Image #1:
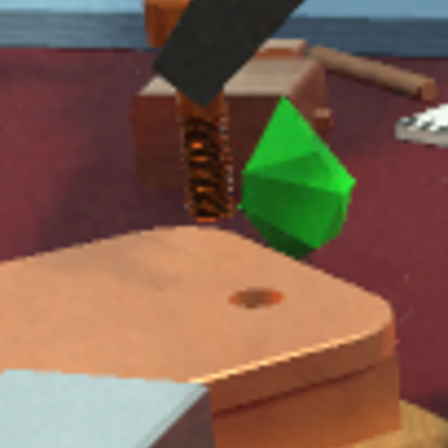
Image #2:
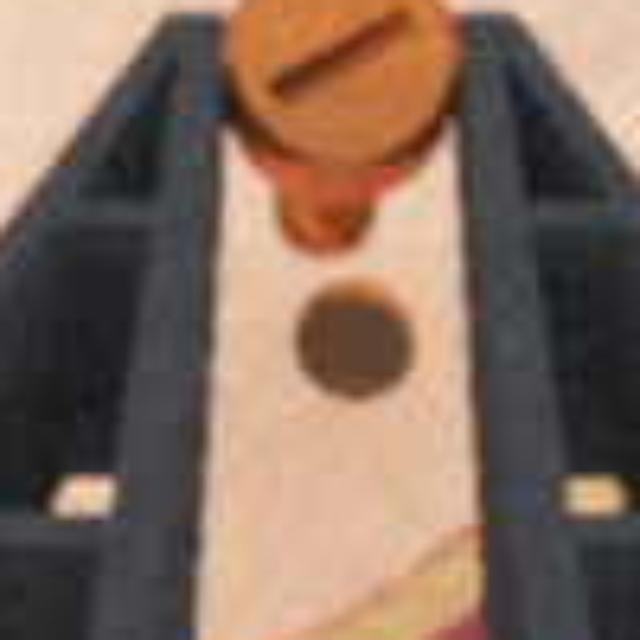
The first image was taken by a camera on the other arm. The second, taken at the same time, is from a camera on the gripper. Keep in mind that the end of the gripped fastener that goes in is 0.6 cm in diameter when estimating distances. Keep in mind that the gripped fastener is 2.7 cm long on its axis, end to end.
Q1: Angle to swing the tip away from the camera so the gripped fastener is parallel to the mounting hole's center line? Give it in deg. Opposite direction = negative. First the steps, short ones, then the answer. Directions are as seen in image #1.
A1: Tip at (211, 215)
10 mm back along its center line: (204, 135)
If it were straight, that would be at (204, 136)
The difference has a component of 0.5 px away from the camera
At about 2.05 px/mm, that's 0.5 / 2.05 = 0.2 mm
Its rear end leans asin(0.2 / 10) = 1° that way, so its tip points toward the camera
So: 1
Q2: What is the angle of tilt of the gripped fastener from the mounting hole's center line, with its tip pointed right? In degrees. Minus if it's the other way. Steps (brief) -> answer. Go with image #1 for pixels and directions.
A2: Tip at (211, 215)
10 mm back along its center line: (204, 135)
If it were straight, that would be at (204, 136)
The difference has a component of 0.3 px left
At about 8.23 px/mm, that's 0.3 / 8.23 = 0.0 mm
Its rear end leans asin(0.0 / 10) = 0° that way
So: 0
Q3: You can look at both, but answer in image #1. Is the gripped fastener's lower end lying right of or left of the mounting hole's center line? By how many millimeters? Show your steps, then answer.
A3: Tip at (211, 215), mounting hole at (256, 298)
Gap along the axis ≈ 11.8 mm
Pushed straight in, it lands at (220, 304)
Its miss has a component of 36.8 px left
Scale that way ≈ 7.85 px/mm
Offset = 36.8 / 7.85 = 4.7 mm
So: 4.7 mm left
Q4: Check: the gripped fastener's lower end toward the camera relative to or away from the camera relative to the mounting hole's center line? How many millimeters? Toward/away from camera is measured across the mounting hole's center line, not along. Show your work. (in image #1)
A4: Image #1: tip at (211, 215), mounting hole at (256, 298)
Image #2: tip at (323, 210), mounting hole at (355, 339)
Let g be the gap along the axis, d the offset away from image #1's camera, and s the offset to the right in image #1
s ≈ -4.7 mm
In image #1 it looks 10.7 mm out along the axis: 0.95 g + 0.32 d = 10.7
In image #2 it looks -2.3 mm across the axis (right is positive): 0.99 d + 0.17 s = -2.3
Solving: g = 11.8 mm, d = -1.5 mm
So: 1.5 mm toward
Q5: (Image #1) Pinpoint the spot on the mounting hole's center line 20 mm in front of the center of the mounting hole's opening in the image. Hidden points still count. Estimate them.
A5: (243, 145)
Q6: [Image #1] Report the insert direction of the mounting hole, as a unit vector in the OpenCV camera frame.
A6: [0.03, 0.88, 0.46]
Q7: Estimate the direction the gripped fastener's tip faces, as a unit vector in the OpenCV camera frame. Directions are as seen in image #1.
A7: [0.04, 0.90, 0.44]
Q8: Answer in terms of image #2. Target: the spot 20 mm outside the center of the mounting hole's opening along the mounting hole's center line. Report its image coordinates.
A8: (362, 253)
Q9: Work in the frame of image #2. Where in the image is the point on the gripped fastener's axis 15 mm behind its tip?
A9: (333, 131)
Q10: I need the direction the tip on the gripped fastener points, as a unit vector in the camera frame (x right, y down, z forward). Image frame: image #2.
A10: [-0.04, 0.32, 0.95]
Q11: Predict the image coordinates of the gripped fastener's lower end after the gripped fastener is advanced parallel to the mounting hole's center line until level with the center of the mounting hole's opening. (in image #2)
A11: (321, 263)
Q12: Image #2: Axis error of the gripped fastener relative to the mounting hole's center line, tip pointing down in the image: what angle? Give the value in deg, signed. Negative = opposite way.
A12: 0
